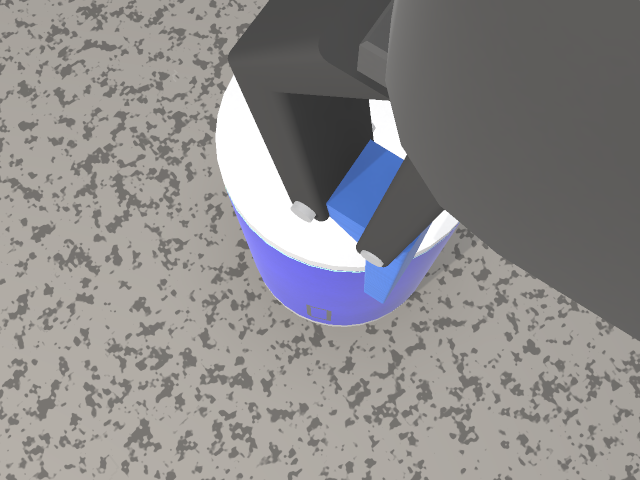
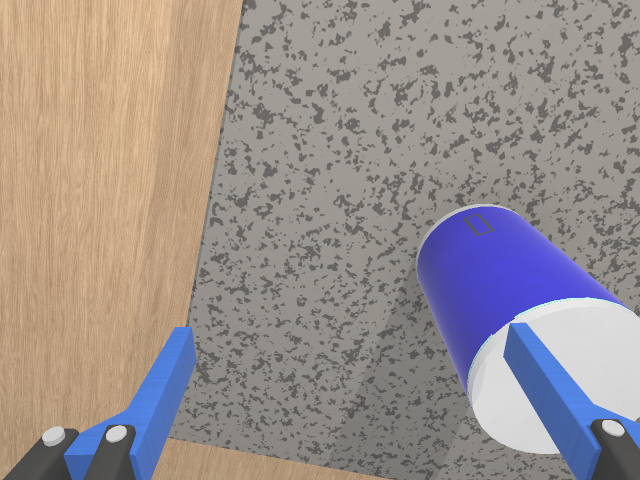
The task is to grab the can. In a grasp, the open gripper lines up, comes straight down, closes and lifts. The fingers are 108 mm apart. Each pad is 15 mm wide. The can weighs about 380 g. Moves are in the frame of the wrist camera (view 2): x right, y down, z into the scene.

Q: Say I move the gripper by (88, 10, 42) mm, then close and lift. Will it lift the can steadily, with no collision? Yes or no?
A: Yes
